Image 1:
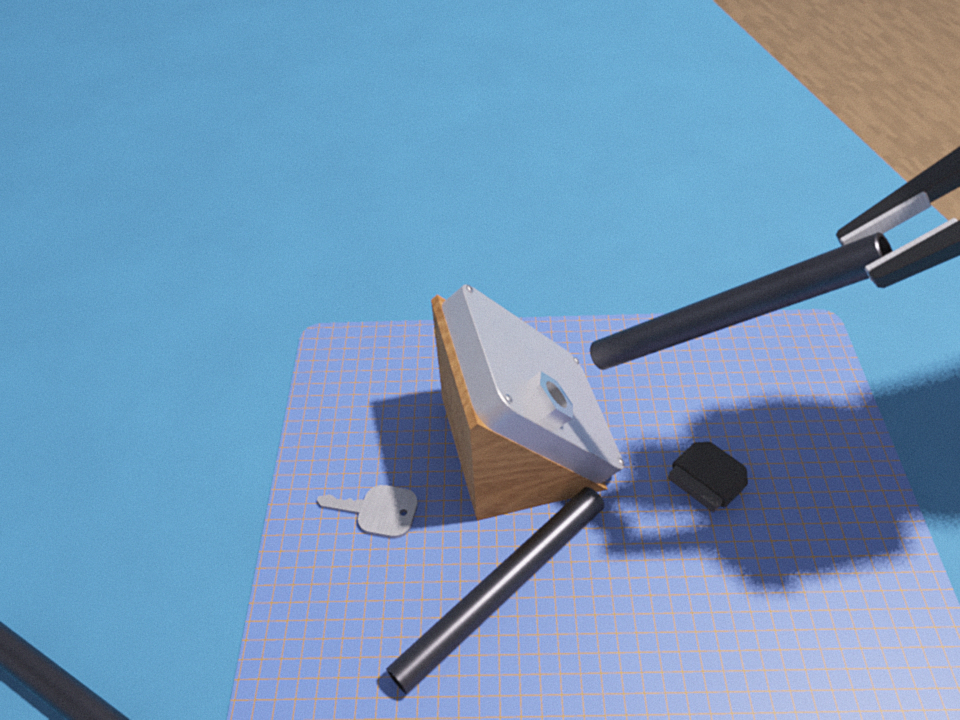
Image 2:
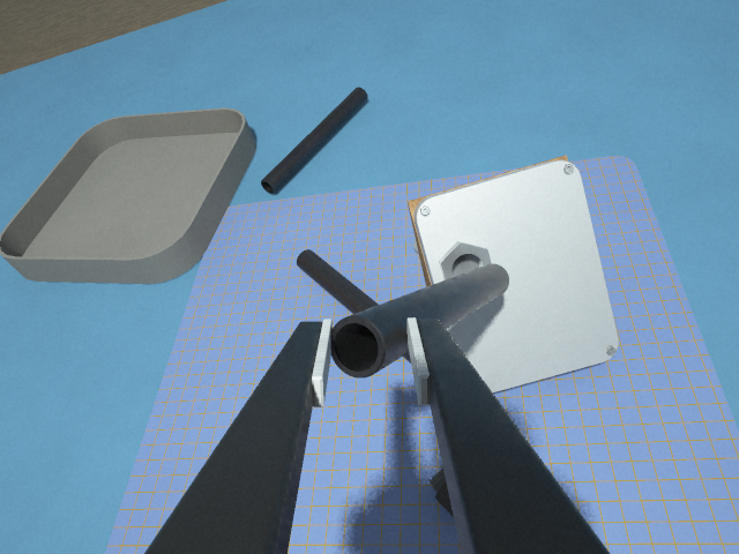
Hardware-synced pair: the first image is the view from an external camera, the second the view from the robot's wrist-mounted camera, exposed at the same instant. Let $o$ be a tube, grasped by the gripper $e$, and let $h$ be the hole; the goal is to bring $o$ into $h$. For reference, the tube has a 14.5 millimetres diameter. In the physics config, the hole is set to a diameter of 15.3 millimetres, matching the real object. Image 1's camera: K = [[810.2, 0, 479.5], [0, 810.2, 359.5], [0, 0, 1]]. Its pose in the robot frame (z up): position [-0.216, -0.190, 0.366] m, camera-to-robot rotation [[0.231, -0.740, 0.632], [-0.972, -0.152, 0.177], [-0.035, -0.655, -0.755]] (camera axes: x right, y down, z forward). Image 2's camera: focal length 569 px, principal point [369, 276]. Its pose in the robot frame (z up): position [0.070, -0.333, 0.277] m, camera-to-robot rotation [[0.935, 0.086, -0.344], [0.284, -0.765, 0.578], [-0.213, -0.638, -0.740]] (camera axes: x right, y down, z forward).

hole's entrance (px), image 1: [556, 394]
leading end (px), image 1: [600, 355]
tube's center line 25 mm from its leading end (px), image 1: [643, 339]
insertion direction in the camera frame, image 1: [-0.73, 0.57, 0.37]
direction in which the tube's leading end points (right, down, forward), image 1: [-0.66, 0.27, 0.70]
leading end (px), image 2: [492, 280]
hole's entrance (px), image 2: [467, 269]
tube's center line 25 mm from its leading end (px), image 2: [477, 287]
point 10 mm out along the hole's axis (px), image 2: [471, 272]
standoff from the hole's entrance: 0.0266 m
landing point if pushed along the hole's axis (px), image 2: [480, 271]
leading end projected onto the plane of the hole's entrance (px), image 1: [556, 387]
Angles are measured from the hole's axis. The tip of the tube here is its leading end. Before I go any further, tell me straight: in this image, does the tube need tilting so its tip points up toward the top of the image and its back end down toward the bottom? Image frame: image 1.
No
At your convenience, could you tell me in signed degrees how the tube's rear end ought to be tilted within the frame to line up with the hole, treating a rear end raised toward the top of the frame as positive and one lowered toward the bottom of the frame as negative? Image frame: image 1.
+13°
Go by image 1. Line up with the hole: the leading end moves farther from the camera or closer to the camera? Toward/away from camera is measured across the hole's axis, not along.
closer
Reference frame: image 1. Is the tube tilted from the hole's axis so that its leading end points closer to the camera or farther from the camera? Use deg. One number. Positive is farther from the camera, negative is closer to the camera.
22
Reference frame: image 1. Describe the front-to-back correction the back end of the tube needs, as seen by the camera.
Leaning away from the camera
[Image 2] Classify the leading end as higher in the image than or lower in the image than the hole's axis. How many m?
0.0009 m lower
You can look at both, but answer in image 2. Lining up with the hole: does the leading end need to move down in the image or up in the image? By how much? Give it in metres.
0.0009 m up
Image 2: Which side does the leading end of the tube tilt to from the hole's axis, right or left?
right
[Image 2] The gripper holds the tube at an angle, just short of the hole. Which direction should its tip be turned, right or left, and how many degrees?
Left, 26 degrees
